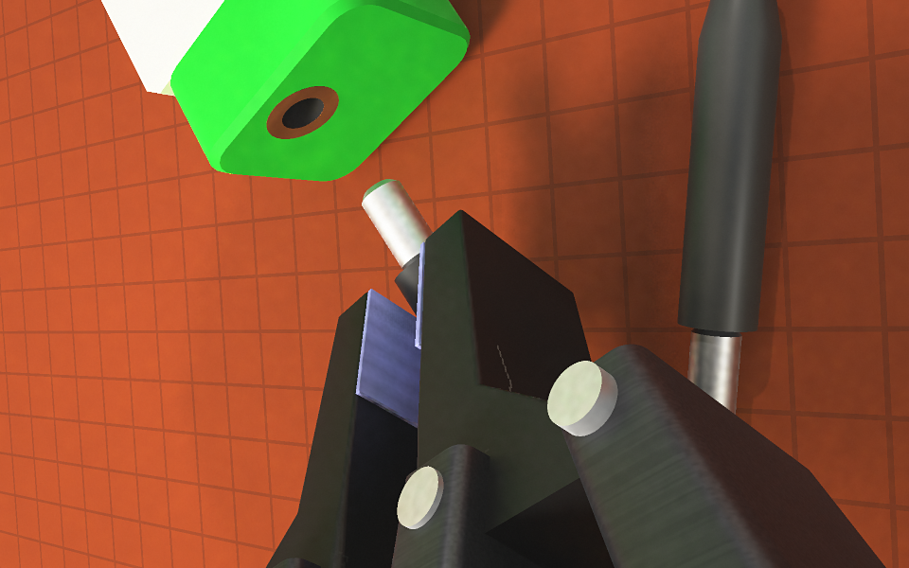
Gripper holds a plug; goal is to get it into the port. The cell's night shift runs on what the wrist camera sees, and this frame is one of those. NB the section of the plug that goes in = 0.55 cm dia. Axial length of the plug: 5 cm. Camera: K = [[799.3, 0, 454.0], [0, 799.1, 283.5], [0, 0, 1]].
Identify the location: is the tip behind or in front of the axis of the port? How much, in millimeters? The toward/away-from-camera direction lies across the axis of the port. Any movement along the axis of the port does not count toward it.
1 mm behind

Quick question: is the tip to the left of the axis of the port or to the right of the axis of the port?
Right

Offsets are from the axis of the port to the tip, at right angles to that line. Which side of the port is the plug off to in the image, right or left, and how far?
Right, 3 mm

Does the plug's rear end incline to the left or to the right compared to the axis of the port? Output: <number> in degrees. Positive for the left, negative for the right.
-3

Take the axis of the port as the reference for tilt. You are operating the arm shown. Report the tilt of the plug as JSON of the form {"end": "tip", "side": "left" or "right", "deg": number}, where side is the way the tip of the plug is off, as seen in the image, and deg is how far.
{"end": "tip", "side": "left", "deg": 3}

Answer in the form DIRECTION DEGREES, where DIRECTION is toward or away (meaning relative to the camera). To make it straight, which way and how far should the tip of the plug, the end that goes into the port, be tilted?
away 8

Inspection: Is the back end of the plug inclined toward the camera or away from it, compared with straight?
The back end is inclined 8° away from the camera.
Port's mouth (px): [303, 113]
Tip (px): [377, 188]
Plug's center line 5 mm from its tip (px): [398, 221]
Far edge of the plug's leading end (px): [379, 192]
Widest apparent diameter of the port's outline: 46 px
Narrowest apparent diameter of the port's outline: 25 px
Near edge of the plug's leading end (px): [375, 183]
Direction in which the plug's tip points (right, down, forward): [-0.54, -0.83, 0.14]
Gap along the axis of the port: 14 mm
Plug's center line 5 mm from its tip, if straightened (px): [396, 221]
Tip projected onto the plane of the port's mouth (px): [327, 102]
